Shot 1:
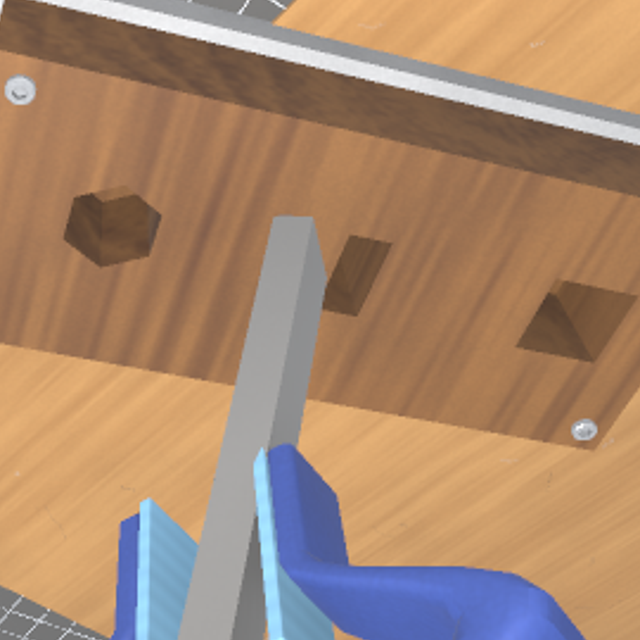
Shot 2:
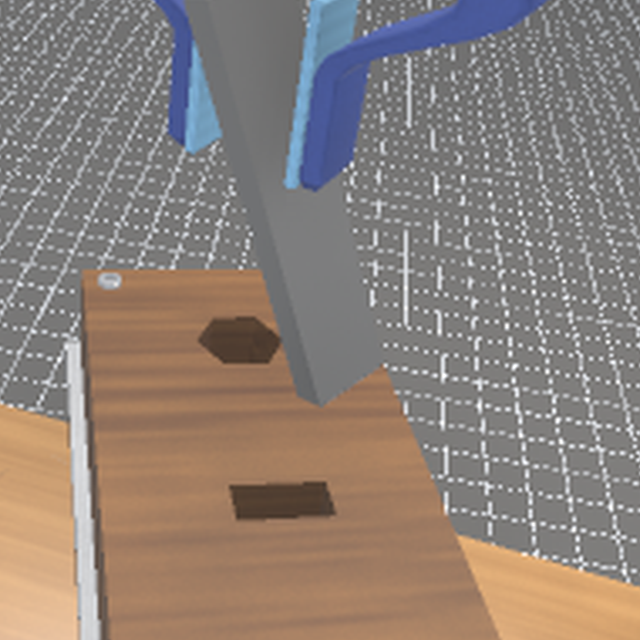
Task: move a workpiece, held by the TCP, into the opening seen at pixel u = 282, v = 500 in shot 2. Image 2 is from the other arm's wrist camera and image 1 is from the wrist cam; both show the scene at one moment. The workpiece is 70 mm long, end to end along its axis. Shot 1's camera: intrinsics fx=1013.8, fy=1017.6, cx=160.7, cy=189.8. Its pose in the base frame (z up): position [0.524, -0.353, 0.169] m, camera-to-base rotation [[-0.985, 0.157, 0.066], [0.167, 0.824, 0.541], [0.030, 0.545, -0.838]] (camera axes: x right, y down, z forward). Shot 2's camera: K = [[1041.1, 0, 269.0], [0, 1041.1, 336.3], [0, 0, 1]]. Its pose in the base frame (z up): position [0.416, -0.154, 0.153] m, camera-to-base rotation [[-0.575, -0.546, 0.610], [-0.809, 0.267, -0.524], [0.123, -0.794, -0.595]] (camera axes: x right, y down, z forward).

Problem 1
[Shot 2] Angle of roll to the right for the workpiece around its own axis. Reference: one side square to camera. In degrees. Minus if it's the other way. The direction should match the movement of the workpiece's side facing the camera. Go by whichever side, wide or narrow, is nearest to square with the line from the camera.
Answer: 34
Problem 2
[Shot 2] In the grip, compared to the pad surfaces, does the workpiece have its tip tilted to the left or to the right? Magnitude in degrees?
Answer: 21 degrees right
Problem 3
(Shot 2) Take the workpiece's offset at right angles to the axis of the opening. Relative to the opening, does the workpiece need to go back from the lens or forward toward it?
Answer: Forward toward the lens, 19 mm.
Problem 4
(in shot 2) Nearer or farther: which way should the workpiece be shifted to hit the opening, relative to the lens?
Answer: Nearer
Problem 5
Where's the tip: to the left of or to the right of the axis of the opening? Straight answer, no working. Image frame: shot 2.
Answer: right
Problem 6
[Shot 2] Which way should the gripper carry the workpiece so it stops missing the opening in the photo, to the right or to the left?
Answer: It should carry it to the left.
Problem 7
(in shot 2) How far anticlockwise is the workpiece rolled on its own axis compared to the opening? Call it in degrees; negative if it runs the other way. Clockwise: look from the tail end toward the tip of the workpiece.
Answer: 29
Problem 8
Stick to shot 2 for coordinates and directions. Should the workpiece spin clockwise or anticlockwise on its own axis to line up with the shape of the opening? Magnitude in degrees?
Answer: 29 degrees clockwise
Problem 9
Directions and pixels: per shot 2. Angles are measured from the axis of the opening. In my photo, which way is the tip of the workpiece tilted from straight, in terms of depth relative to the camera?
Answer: Toward the camera
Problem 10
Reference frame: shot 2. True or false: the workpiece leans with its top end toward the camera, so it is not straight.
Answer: False
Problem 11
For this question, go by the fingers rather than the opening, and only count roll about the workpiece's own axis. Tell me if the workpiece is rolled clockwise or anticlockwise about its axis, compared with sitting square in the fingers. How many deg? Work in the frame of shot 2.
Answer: 21 degrees clockwise
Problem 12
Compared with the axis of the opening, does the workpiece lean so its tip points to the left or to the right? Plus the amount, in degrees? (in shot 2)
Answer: 22 degrees right
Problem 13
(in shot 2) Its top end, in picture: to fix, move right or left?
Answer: right
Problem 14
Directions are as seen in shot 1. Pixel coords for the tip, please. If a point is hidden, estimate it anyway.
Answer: [301, 243]
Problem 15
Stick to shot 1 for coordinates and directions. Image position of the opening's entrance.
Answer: [353, 276]
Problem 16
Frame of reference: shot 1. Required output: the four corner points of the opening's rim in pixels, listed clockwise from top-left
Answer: [349, 234], [392, 243], [357, 316], [316, 308]
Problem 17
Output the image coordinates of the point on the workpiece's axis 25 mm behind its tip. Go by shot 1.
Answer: [274, 379]
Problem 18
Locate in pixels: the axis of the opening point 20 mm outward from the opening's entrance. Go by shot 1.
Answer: [377, 354]
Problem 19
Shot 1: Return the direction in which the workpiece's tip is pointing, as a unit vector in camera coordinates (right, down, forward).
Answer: [0.24, -0.74, 0.63]
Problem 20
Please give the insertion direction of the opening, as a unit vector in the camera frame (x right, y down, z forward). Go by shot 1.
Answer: [-0.03, -0.54, 0.84]
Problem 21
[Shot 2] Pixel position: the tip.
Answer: [341, 384]
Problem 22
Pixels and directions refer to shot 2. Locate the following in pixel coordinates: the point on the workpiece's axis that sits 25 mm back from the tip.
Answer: [308, 257]
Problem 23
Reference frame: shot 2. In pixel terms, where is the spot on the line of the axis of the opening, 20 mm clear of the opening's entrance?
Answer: [299, 409]
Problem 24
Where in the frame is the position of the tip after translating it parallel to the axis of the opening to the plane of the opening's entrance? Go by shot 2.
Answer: [331, 433]
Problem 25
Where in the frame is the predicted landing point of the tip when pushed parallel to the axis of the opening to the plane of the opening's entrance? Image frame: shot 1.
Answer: [291, 202]
